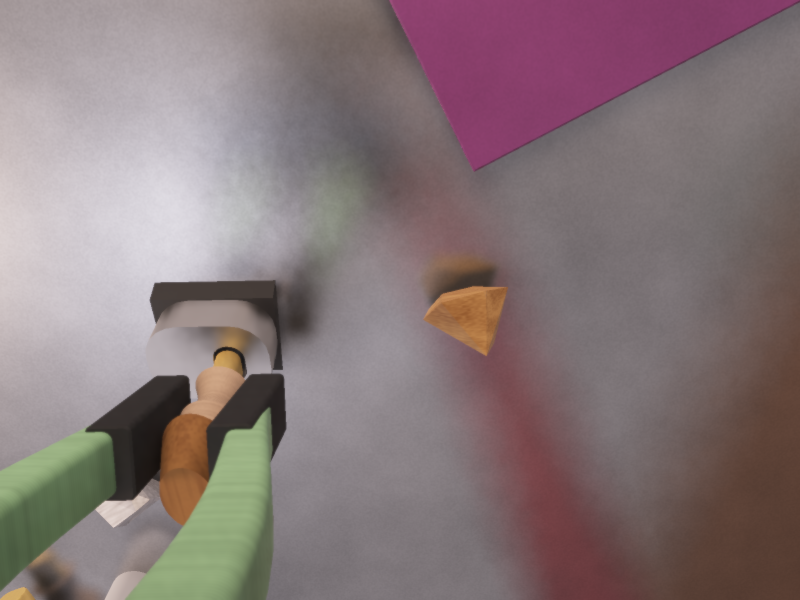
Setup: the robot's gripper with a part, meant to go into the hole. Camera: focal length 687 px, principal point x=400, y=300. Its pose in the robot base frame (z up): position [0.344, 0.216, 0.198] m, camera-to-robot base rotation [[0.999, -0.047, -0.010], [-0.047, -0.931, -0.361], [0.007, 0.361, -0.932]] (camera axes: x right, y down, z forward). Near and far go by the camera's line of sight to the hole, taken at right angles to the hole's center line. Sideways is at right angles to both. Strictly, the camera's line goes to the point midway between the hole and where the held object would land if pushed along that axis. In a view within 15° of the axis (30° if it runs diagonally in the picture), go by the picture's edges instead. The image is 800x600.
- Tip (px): x=229, y=365
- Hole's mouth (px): x=229, y=364
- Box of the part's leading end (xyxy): [217, 350, 242, 378]
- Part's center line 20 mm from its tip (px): x=215, y=412
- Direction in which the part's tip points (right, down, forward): [-0.01, -0.56, 0.83]
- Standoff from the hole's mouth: 0.2 mm
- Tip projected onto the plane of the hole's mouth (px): x=229, y=364
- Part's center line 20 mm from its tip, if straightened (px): x=215, y=412
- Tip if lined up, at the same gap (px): x=229, y=365
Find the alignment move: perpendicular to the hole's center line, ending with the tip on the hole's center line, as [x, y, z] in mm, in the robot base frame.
[0.0, 0.0, 0.0]
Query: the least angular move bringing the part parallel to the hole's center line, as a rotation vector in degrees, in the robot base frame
[0, 0, 0]
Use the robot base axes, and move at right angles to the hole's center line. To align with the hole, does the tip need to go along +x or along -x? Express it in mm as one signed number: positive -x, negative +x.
0.0
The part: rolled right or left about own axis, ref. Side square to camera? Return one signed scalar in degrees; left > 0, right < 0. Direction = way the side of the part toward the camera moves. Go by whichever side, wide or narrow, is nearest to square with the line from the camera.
21
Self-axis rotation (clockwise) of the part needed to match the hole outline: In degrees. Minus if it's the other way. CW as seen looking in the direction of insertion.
0
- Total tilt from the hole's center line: 0°
